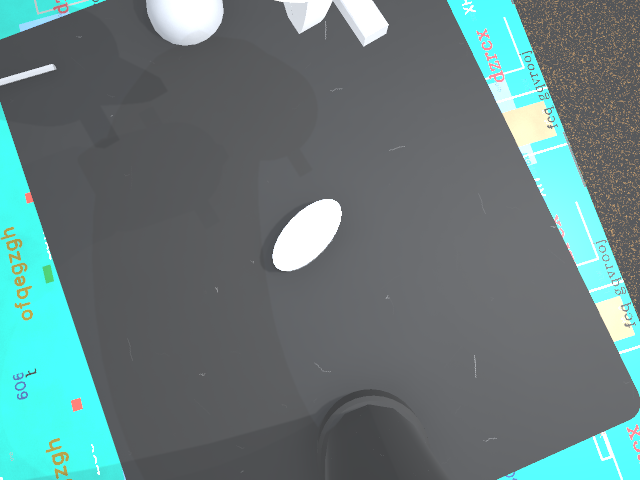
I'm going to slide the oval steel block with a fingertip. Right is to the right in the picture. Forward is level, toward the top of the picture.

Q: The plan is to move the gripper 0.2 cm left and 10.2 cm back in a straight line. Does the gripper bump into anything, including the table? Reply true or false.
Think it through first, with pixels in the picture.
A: Path of the gripper's tip: (304, 20) to (299, 207)
Height above the table: 13.8 cm to 13.8 cm
Nothing is in the way.
Answer: false
